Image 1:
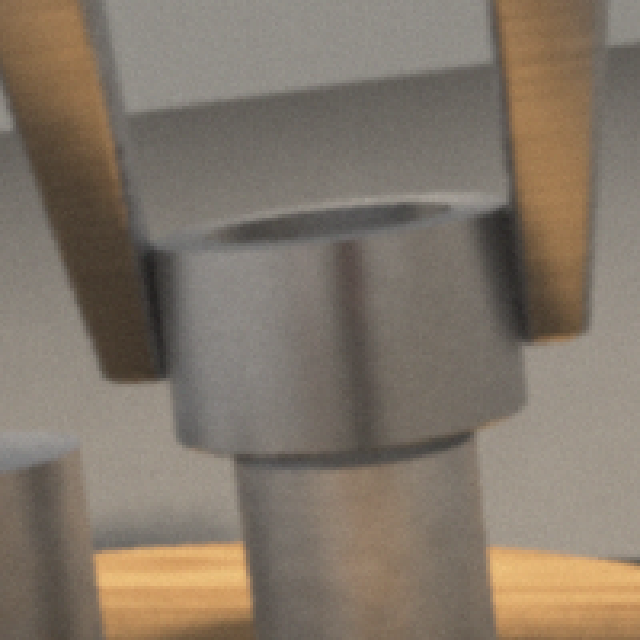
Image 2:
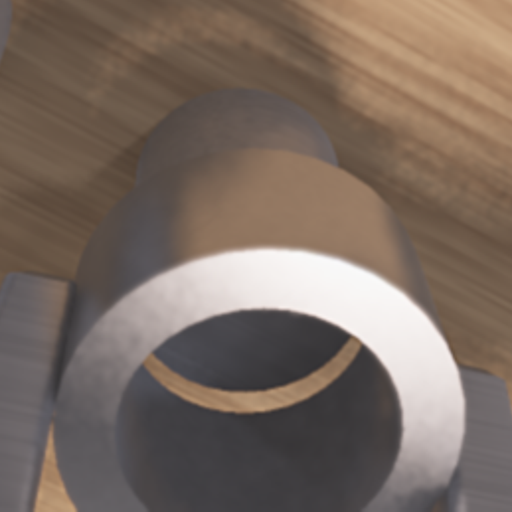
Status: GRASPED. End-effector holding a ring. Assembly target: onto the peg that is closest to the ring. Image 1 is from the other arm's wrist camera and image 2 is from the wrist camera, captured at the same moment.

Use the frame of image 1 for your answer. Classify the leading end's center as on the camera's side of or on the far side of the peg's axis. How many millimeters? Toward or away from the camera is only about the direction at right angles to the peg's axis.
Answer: 0.2 mm to the camera's side
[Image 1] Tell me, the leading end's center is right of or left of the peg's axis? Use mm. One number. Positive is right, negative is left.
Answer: 0.0
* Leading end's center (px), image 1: (349, 418)
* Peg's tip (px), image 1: (352, 442)
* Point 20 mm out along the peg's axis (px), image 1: (325, 206)
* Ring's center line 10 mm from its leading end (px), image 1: (335, 300)
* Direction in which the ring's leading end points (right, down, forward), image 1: [0.14, 0.98, 0.13]
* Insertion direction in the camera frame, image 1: [0.14, 0.98, 0.13]
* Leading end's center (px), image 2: (248, 307)
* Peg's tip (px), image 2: (248, 291)
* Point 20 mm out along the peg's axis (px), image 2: (262, 441)
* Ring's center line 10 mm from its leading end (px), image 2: (255, 378)
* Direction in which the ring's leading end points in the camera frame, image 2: [-0.06, -0.34, 0.94]
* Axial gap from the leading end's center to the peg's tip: 2.1 mm
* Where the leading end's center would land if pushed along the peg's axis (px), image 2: (247, 294)
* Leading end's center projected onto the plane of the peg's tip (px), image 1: (352, 443)
